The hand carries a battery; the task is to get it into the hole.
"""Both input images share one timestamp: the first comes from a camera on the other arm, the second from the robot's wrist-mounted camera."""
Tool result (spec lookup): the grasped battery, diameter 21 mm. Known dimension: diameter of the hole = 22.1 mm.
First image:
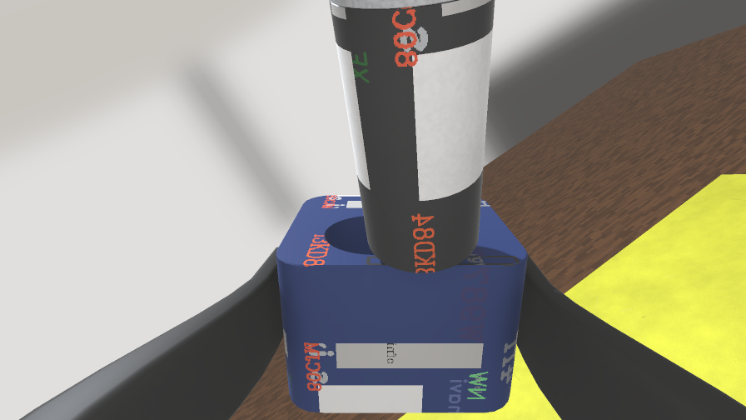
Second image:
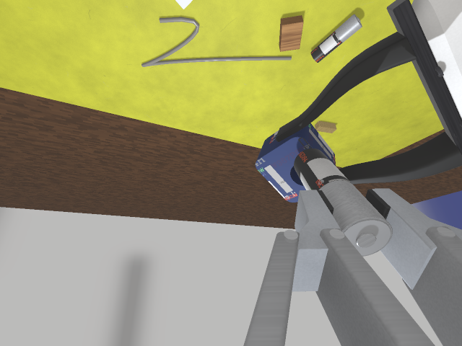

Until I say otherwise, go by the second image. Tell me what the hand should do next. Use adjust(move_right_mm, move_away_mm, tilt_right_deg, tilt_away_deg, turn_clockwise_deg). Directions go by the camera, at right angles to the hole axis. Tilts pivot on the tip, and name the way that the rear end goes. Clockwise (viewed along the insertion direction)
adjust(-1.7, 12.5, -19, 7, 0)

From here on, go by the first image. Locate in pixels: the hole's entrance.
(376, 232)

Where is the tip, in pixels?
(422, 233)

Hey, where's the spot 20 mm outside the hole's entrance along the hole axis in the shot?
(375, 139)

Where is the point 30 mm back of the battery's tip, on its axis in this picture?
(414, 79)

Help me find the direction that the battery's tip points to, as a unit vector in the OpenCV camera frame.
[0.10, 0.78, 0.62]

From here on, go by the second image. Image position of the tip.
(309, 162)

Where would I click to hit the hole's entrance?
(305, 174)

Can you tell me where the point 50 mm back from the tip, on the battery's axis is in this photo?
(342, 207)

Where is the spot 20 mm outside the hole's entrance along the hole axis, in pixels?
(304, 192)

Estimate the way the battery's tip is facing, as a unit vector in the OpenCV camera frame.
[0.00, -0.47, 0.88]

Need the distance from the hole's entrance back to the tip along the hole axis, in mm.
3.5 mm

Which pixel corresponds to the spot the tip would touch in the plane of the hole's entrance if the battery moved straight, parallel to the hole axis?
(309, 159)

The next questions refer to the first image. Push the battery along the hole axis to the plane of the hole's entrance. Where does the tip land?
(421, 250)

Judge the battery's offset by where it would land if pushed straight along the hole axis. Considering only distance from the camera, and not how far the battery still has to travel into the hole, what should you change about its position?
Move it farther from the camera
